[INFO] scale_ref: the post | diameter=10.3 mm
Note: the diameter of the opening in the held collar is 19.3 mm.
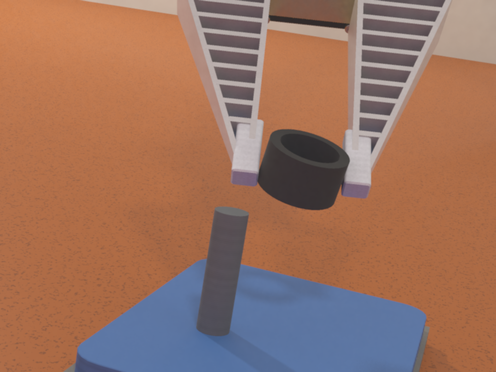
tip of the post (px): (231,211)
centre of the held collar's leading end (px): (295,189)
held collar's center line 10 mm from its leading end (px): (305,161)
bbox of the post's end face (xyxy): [214, 206, 248, 216]
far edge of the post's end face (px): (233,207)
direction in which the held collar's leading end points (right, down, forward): [-0.27, 0.86, 0.42]
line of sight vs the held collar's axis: 66.0°
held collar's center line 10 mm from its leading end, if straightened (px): (301,158)
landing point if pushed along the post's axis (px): (292,207)

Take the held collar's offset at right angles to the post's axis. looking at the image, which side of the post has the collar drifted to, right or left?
right

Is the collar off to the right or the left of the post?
It's off to the right.

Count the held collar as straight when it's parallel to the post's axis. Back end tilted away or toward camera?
toward

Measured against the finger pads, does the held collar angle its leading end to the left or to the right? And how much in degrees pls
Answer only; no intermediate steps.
left, 10.4°

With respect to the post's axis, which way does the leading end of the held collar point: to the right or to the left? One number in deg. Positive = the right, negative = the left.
-7.9

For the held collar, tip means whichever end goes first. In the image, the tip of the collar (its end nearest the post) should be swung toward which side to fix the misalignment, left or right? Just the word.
right

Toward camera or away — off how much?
18.5 mm away from the camera.
